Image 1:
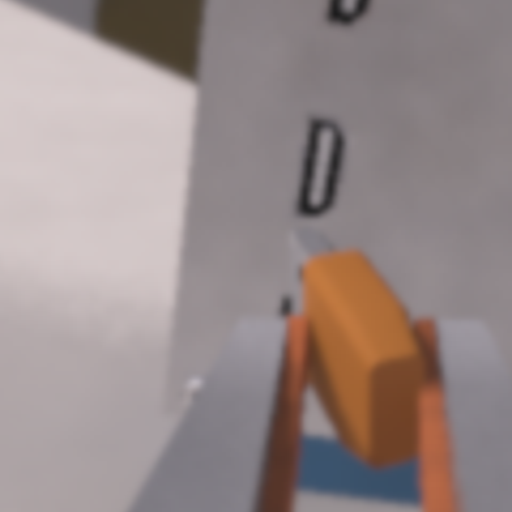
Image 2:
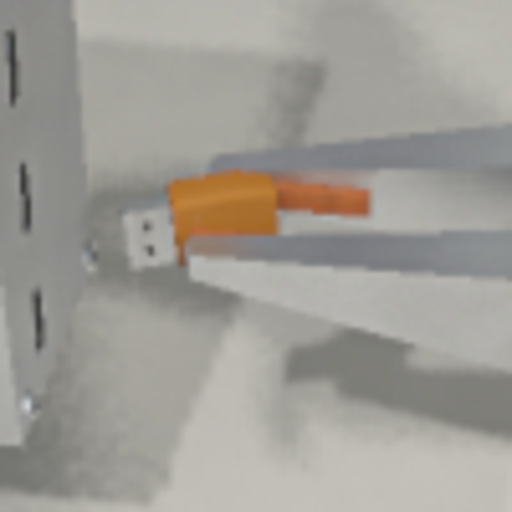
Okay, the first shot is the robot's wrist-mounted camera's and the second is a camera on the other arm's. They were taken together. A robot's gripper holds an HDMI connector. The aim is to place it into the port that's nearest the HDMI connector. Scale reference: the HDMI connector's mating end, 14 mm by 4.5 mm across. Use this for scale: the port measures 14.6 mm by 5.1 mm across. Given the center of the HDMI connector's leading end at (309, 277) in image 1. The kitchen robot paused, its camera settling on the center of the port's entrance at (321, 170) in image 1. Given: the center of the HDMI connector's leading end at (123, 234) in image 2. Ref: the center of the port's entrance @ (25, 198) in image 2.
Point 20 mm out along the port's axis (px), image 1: (313, 243)
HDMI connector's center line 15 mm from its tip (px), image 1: (351, 343)
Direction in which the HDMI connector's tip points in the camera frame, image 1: [-0.36, -0.38, 0.85]
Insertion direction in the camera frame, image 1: [0.00, -0.42, 0.91]
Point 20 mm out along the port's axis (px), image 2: (133, 209)
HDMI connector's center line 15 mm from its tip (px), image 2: (206, 219)
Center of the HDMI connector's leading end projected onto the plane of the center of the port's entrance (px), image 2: (28, 224)
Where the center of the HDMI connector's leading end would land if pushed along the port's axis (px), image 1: (316, 209)

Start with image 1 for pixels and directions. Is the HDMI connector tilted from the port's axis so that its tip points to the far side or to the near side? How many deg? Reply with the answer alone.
Far side, 3°

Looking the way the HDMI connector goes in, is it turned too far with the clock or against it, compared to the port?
Against it

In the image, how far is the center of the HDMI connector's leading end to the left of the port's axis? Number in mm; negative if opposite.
0.0

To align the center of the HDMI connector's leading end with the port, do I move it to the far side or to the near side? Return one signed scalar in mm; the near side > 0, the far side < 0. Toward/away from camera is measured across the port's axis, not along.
6.0

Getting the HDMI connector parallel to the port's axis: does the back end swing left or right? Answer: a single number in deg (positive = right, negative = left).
-21

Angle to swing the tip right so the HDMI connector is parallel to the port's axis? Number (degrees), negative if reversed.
21

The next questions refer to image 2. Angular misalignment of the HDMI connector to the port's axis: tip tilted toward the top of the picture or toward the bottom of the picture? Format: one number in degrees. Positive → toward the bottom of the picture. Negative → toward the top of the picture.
16

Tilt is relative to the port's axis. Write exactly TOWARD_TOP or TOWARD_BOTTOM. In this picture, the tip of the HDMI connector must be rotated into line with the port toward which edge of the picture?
TOWARD_TOP
